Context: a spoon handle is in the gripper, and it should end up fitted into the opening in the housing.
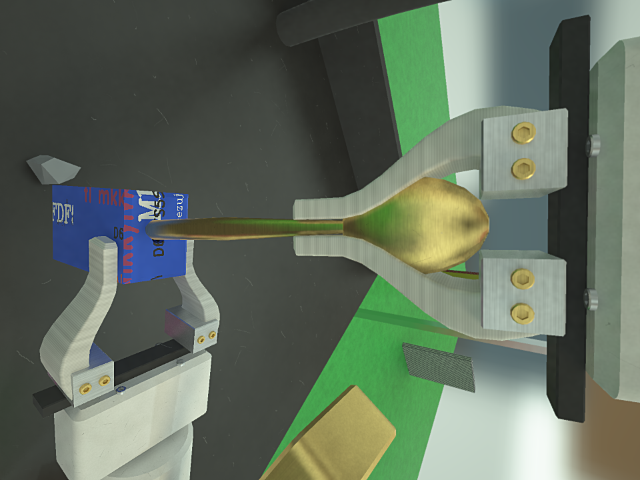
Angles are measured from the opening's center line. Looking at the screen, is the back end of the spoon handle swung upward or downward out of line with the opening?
upward
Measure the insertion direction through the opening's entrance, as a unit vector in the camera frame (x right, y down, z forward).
[-0.83, -0.11, 0.55]
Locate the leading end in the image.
x=149, y=229
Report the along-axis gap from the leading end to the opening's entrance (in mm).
2
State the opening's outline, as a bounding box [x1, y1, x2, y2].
[151, 223, 165, 243]
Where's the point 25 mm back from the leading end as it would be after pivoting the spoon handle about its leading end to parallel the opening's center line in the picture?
x=181, y=235
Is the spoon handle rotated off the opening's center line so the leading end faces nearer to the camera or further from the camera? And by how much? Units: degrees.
2° nearer
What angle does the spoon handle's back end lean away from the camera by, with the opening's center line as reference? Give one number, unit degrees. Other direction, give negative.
2
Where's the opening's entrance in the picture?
x=158, y=233
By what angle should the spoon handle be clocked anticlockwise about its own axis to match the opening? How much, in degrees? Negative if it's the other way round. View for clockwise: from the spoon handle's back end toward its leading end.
1
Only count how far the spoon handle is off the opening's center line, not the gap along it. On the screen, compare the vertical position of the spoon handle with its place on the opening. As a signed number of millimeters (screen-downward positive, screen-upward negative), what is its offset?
-1 mm
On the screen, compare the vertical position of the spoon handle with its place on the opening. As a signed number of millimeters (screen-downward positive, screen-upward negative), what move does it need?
+1 mm
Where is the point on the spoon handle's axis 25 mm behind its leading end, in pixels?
x=183, y=229
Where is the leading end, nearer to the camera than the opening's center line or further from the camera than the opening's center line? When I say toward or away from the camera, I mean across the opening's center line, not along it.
Nearer
